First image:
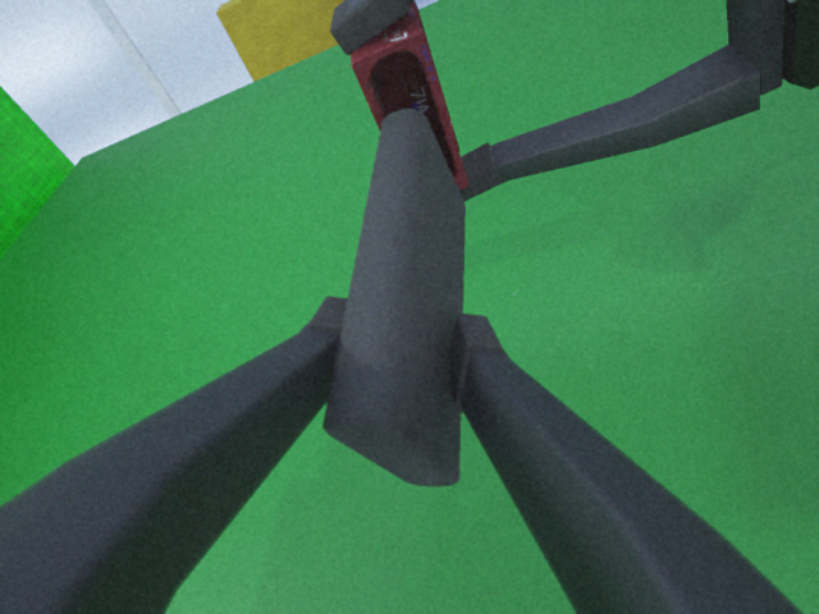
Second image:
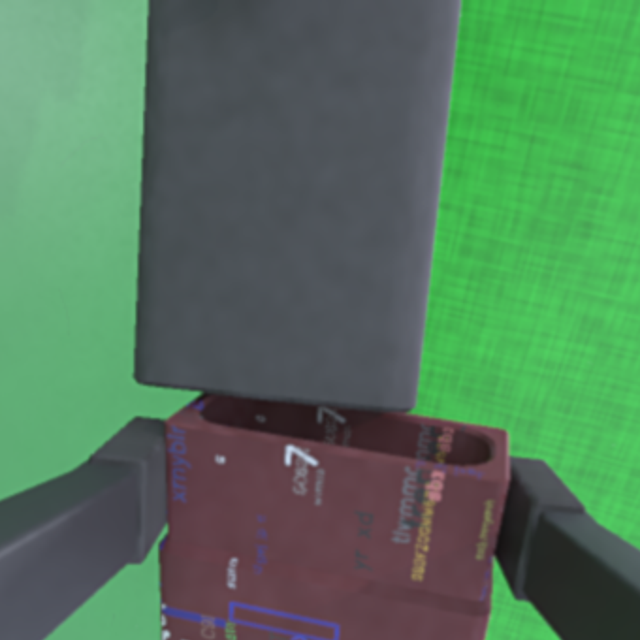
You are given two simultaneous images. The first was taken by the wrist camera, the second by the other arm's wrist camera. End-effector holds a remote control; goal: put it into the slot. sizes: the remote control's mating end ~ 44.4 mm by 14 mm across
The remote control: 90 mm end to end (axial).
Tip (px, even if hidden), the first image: (427, 170)
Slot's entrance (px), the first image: (417, 132)
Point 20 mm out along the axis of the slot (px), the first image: (428, 169)
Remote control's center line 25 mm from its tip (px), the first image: (421, 228)
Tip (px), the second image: (275, 396)
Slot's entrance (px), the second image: (344, 424)
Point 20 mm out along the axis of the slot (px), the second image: (356, 295)
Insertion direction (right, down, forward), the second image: [-0.10, 0.91, 0.41]
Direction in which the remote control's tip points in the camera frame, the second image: [-0.10, 0.98, 0.17]
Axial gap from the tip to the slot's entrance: 2.5 mm
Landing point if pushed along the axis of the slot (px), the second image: (274, 410)
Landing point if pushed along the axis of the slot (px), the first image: (425, 166)

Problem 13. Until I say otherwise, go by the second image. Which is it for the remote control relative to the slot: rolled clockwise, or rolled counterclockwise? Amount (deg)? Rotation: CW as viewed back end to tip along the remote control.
4.5° counterclockwise

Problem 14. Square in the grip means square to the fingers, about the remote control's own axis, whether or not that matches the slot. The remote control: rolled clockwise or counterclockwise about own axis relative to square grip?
Counterclockwise

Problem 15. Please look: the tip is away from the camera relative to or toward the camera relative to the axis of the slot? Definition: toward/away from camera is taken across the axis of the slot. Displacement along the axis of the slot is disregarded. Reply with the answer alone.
Away

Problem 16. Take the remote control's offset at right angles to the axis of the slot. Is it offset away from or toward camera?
Away

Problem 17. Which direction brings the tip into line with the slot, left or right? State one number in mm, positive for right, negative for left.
+11.0

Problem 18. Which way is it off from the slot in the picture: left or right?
Left

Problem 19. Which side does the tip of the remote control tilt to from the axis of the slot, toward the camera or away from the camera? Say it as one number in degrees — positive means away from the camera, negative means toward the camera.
-14.5

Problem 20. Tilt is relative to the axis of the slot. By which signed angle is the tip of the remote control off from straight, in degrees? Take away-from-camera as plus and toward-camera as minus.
-14.5°
